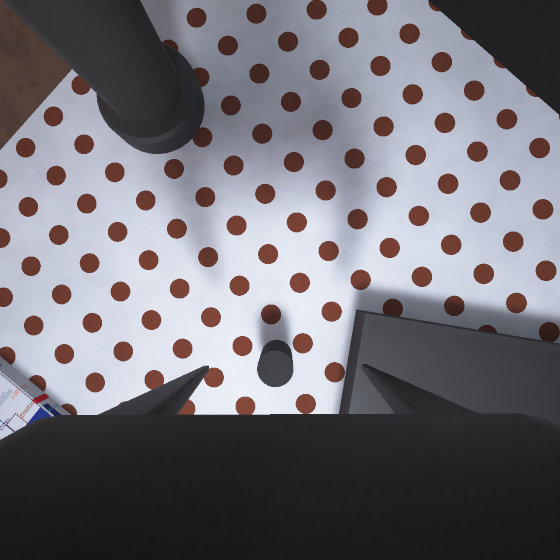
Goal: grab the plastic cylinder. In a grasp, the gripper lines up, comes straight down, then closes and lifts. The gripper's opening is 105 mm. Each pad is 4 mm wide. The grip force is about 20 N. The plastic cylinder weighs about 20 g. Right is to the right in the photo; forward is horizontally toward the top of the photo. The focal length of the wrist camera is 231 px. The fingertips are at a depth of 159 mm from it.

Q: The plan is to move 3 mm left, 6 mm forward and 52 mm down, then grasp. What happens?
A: A finger catches its edge, and pushes it aside.

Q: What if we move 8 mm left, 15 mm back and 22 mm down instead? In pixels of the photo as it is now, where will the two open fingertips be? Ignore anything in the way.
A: (207, 376) and (341, 375)
